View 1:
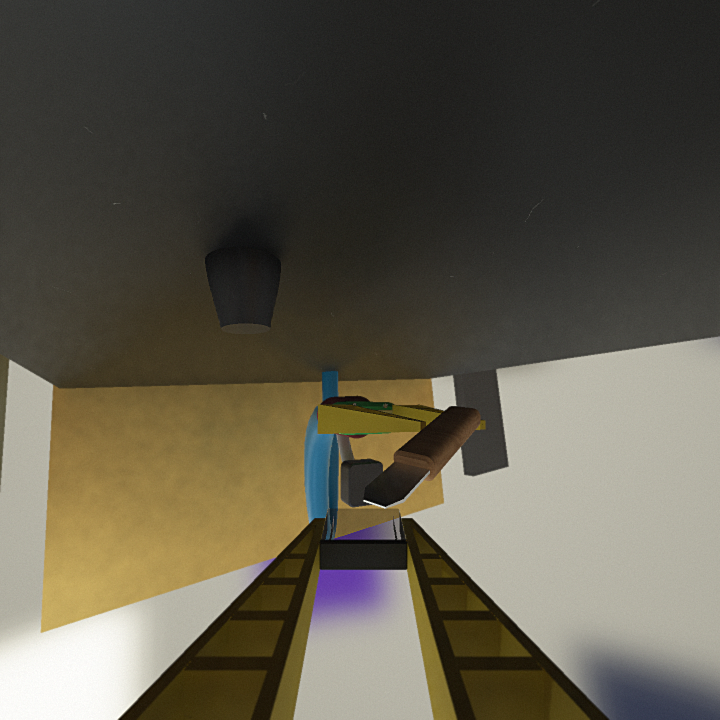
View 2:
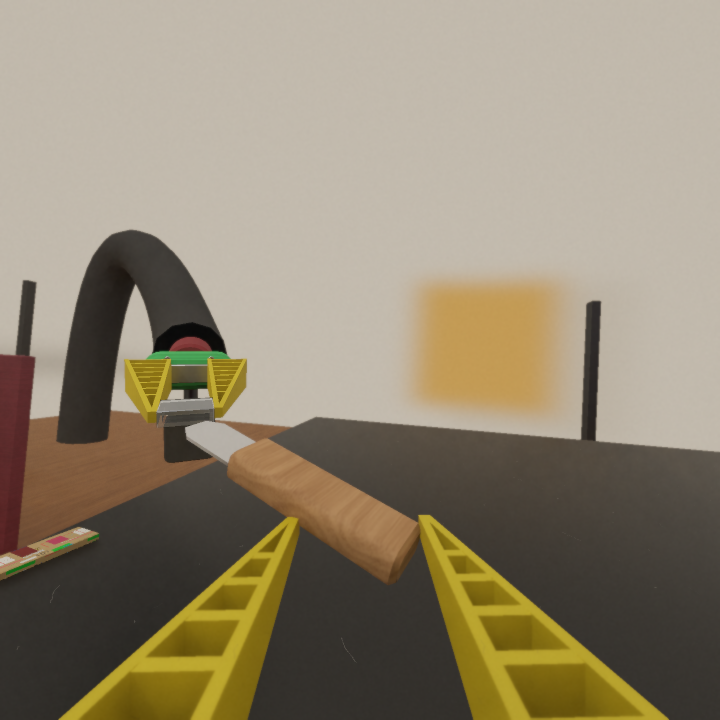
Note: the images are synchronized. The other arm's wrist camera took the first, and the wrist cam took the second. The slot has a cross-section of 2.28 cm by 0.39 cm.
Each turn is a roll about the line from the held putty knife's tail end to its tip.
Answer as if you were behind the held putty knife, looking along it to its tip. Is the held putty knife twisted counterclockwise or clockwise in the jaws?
clockwise

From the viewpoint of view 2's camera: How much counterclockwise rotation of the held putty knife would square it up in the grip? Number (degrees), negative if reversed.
23

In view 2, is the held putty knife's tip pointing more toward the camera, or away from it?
away
